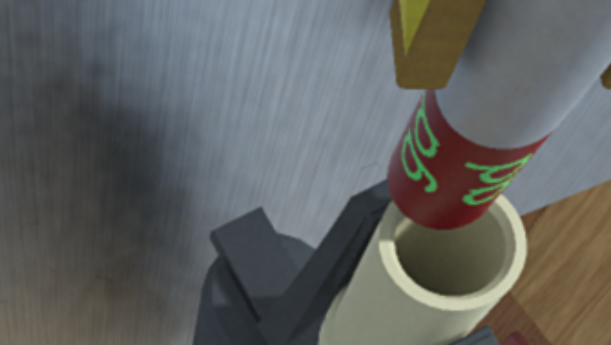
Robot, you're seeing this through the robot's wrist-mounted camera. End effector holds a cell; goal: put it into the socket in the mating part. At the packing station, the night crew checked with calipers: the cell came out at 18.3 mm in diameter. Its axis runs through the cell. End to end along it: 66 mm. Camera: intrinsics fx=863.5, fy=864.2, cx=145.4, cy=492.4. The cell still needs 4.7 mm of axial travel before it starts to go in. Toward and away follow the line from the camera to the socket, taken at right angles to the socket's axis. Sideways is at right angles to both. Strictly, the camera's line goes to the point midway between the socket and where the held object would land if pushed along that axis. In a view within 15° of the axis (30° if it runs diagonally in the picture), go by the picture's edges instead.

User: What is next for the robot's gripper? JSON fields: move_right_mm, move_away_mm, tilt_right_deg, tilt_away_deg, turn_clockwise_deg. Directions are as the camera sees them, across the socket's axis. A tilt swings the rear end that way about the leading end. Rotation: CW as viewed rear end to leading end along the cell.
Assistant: {"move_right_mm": 7.1, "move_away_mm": -6.2, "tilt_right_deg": -2, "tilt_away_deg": 7, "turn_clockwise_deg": 0}

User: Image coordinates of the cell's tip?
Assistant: (442, 177)

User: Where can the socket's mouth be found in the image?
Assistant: (452, 241)

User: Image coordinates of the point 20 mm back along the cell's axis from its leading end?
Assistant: (482, 115)

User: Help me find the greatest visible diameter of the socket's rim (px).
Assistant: 114

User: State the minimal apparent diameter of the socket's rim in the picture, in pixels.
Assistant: 102

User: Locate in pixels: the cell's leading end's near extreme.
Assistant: (413, 223)

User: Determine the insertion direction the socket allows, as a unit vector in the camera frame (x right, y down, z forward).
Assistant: [0.02, 0.19, 0.98]

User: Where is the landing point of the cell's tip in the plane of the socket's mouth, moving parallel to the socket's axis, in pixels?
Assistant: (433, 192)

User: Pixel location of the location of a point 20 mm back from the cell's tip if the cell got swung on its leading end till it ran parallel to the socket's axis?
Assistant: (486, 100)

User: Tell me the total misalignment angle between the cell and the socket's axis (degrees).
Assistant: 6.8

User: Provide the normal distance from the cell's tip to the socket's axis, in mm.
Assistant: 9.4
